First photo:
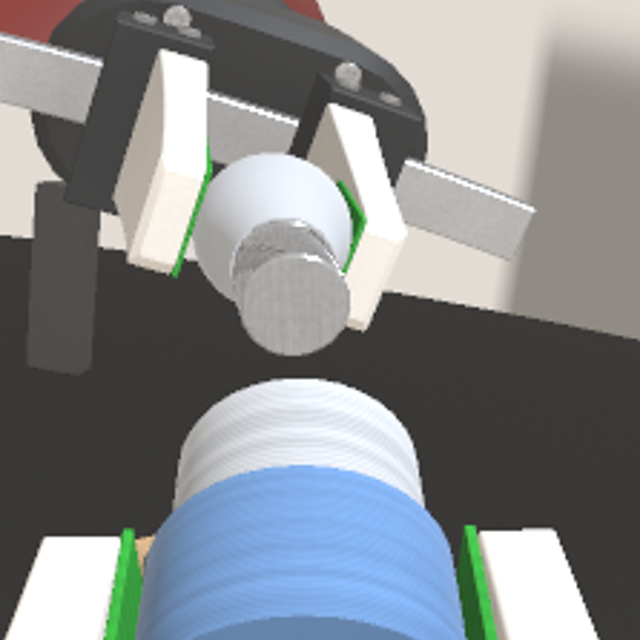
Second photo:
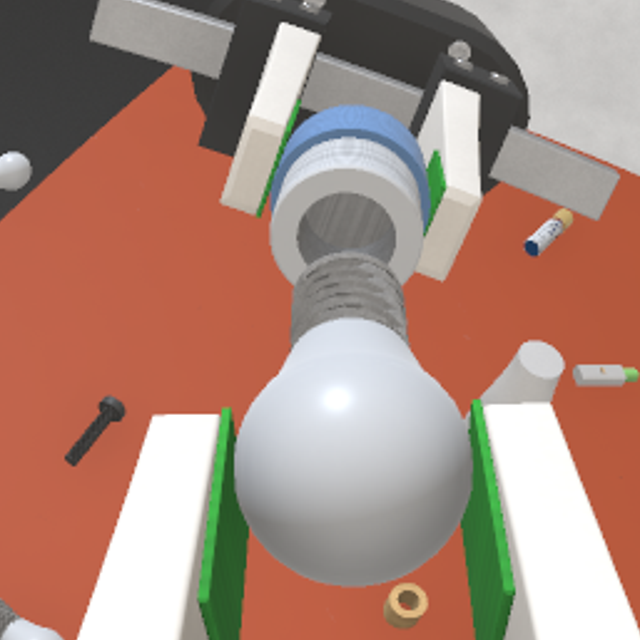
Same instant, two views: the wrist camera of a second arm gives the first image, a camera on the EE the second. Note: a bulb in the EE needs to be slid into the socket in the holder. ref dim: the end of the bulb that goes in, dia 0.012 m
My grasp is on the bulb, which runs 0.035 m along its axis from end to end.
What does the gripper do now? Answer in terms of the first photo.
Swing the bulb's rear end 6° right and 7° towards the camera, pivoting on its leading end. Shift the bulb 3.3 mm away from the camera. Then push it straight in.
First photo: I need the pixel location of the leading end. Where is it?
(295, 307)
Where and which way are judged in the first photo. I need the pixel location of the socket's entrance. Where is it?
(298, 474)
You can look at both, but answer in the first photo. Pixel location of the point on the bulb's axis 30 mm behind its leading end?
(268, 220)
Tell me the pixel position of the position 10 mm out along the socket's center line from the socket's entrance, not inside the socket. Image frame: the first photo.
(296, 406)
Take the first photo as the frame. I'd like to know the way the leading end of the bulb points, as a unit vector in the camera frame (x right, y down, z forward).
[0.06, 0.54, -0.84]
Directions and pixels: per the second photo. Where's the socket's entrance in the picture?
(346, 239)
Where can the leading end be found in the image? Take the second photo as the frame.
(347, 295)
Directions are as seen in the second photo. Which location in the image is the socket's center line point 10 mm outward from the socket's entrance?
(343, 270)
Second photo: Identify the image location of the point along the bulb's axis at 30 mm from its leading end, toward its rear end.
(354, 514)
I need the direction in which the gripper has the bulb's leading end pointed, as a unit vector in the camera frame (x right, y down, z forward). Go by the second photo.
[0.03, -0.65, 0.76]
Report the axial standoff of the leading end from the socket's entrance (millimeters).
23.1 mm
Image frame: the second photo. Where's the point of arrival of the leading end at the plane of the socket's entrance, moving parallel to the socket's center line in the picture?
(354, 217)
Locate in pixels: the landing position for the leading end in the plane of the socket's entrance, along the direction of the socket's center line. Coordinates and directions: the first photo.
(298, 444)
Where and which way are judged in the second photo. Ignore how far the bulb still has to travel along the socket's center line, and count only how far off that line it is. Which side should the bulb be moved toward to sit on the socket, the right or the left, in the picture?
left
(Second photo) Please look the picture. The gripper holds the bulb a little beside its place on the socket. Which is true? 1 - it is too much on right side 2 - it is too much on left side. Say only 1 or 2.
1
